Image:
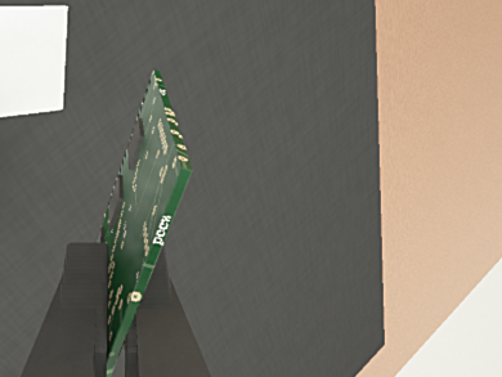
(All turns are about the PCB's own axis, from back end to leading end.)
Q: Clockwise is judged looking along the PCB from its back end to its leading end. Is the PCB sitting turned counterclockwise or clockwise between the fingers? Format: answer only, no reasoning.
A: Clockwise
